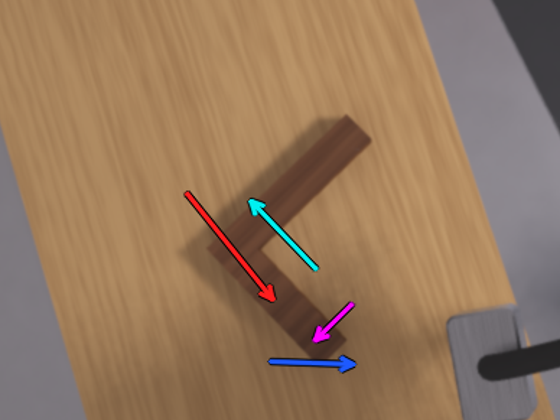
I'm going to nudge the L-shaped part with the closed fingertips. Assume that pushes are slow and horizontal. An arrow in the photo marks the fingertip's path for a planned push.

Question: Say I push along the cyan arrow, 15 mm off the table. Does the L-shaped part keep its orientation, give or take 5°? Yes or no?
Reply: Yes
